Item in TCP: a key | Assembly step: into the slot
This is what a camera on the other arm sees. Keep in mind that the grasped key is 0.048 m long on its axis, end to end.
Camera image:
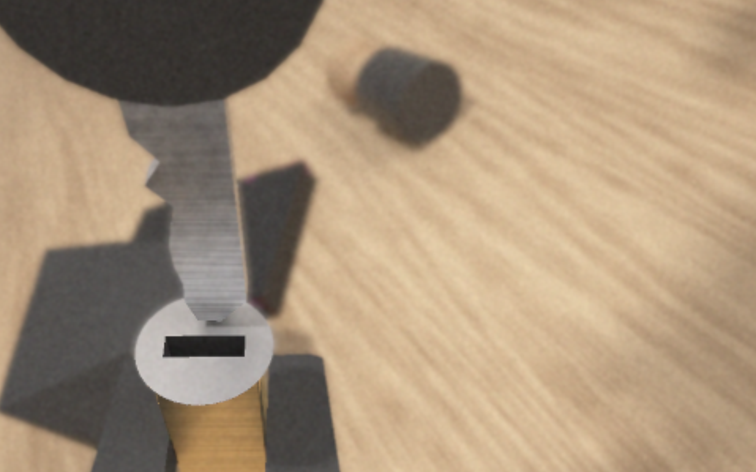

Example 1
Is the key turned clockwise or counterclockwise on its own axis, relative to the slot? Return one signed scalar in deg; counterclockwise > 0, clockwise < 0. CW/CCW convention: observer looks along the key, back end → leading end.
-1
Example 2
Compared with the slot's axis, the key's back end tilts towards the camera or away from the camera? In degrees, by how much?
0 deg
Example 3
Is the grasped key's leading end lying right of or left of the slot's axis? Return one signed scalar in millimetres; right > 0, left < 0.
1.3
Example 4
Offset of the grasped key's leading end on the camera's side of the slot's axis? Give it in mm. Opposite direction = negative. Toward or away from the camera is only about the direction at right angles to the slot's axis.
-3.5
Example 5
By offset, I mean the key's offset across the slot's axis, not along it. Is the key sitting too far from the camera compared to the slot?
Yes
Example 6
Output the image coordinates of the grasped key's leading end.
(210, 311)
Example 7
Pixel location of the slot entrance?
(204, 346)
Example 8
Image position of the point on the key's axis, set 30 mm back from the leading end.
(160, 28)
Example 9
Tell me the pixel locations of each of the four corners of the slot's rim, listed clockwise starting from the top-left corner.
(165, 336), (245, 335), (244, 356), (162, 357)
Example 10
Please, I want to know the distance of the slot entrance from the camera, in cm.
7.2 cm
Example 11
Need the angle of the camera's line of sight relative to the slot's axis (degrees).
38 deg
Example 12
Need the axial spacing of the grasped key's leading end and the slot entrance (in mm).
1.1 mm
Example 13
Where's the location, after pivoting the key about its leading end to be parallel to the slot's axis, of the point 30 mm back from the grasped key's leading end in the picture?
(160, 28)
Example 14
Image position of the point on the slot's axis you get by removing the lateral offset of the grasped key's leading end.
(203, 339)
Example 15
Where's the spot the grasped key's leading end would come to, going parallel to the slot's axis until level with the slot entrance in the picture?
(212, 318)
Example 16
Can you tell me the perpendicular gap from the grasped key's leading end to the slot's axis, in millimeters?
3.7 mm
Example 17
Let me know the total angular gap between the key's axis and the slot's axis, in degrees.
0 deg
